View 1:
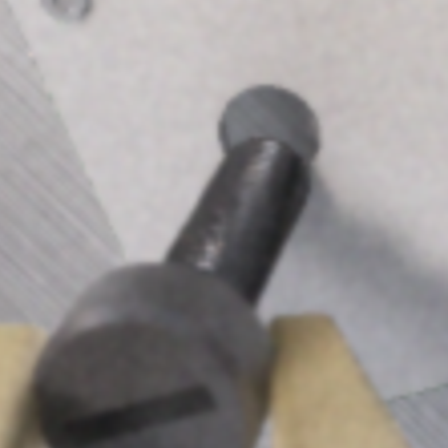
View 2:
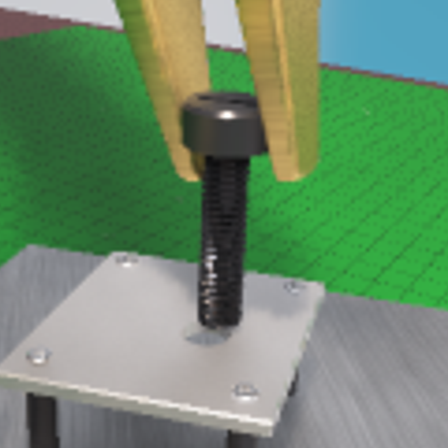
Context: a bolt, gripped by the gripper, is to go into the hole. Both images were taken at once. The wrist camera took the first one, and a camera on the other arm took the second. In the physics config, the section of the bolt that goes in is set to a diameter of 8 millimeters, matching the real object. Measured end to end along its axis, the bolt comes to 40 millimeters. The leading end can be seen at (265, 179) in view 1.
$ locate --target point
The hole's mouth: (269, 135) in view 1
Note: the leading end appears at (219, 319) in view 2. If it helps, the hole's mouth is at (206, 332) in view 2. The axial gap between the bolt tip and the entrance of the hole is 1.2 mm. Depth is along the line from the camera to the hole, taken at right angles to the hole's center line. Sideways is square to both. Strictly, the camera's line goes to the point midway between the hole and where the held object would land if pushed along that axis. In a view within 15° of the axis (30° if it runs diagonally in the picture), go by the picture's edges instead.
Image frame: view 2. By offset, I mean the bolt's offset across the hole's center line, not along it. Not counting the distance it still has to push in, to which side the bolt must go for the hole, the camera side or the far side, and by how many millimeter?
To the camera side, 2.6 mm.

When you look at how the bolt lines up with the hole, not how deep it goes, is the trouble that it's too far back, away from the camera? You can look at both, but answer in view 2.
Yes

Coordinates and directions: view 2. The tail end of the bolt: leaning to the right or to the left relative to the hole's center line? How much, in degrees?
0°
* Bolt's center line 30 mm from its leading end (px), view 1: (177, 344)
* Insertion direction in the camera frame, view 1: [0.22, -0.45, 0.86]
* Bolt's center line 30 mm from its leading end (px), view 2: (226, 160)
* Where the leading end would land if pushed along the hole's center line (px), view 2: (219, 325)
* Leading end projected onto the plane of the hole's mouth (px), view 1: (268, 173)
